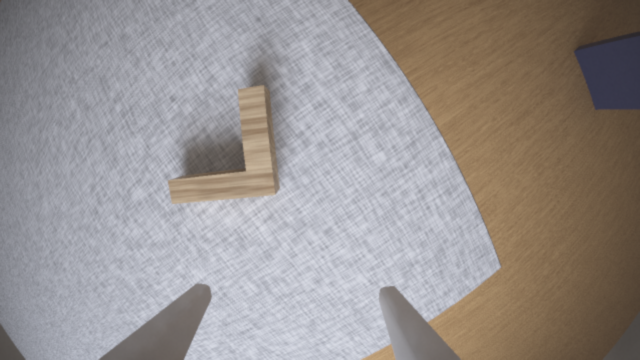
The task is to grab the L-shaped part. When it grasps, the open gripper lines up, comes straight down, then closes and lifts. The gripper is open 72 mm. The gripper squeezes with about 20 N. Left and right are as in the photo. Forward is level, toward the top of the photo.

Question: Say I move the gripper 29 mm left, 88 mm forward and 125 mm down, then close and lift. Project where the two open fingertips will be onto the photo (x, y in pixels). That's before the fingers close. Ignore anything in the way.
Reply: [227, 111] and [311, 108]

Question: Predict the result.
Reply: It's held firmly, and lifts cleanly.

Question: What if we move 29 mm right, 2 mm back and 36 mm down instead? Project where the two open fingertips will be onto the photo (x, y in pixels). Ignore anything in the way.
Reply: [286, 261] and [415, 257]

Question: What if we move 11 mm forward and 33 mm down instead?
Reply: [229, 241] and [366, 241]
